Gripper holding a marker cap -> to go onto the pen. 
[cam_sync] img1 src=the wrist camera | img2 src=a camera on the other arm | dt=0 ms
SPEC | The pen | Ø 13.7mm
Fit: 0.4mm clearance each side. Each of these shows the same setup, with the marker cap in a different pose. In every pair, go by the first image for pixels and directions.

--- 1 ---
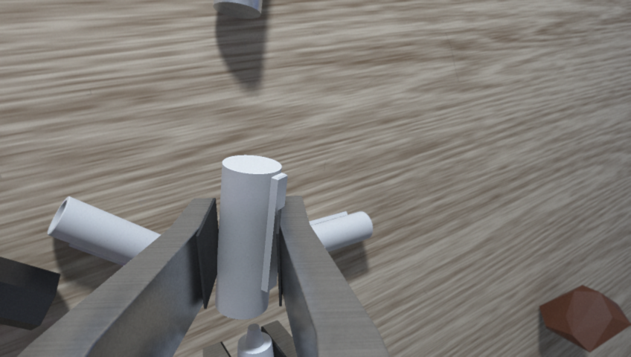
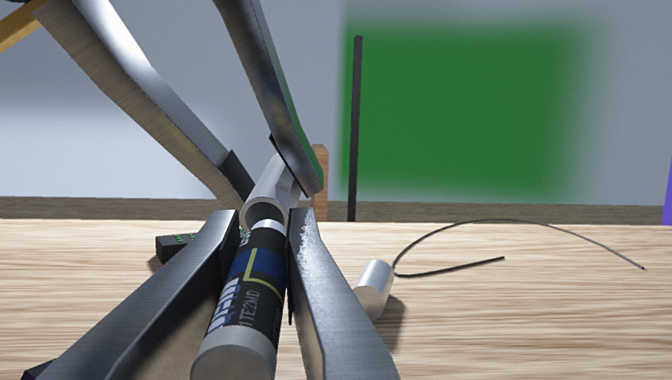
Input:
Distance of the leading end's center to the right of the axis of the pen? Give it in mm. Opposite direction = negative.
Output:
-3.6
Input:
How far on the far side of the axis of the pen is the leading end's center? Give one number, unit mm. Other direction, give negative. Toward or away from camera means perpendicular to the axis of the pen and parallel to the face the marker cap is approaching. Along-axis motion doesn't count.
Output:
-0.2
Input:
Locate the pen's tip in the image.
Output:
(253, 327)

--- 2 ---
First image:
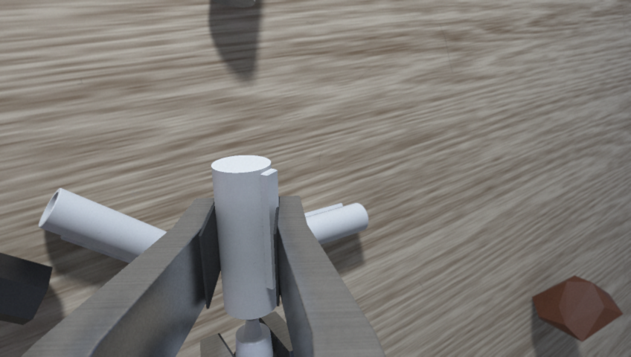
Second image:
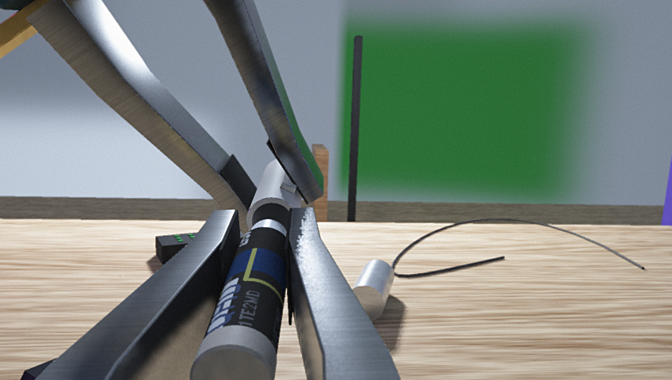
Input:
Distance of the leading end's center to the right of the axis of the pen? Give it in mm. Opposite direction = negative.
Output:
0.0
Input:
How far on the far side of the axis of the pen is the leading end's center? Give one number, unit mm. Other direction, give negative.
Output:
0.0
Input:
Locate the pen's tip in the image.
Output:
(251, 317)

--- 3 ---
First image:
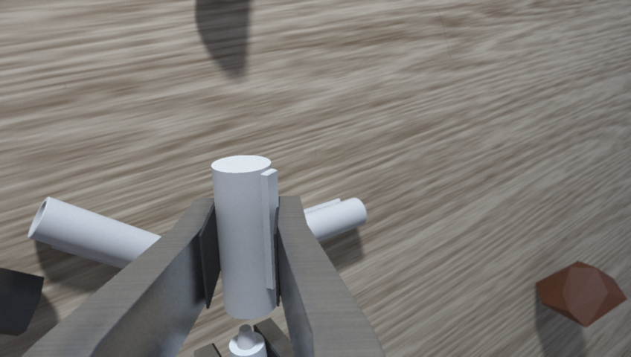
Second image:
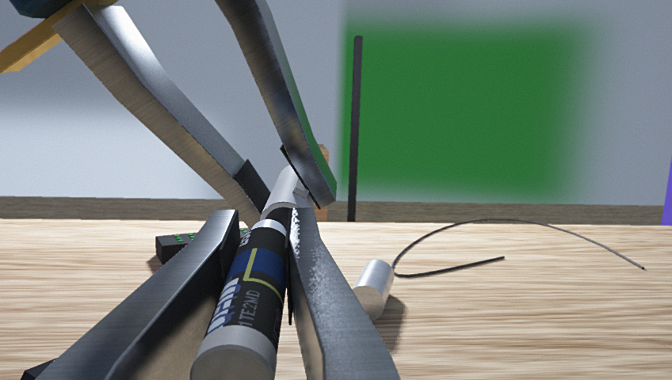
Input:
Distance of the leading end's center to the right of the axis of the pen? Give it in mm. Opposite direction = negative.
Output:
3.0
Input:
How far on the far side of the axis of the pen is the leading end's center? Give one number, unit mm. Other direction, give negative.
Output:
3.5
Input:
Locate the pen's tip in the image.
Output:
(245, 328)

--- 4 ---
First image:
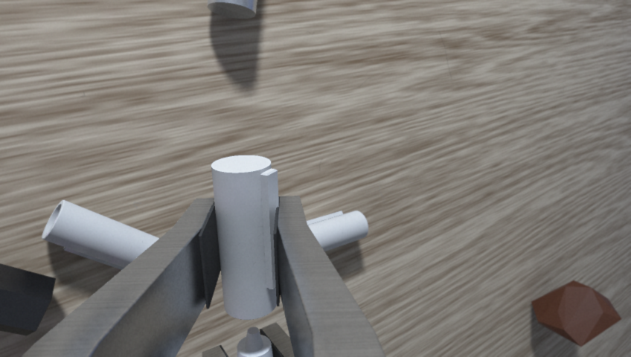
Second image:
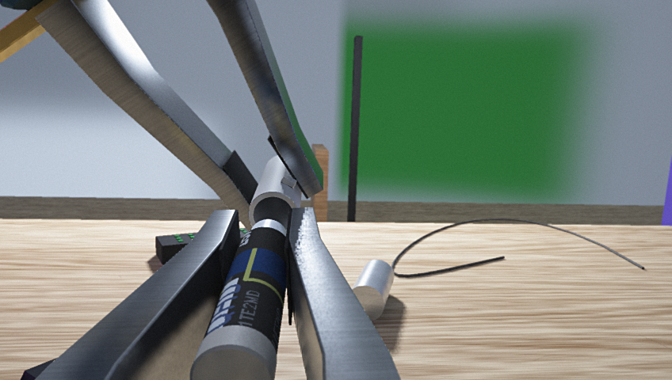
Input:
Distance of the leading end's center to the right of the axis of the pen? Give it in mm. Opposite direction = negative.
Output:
-0.1
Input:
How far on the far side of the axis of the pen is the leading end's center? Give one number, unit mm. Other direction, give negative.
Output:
-0.3
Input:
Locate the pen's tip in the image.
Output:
(253, 330)
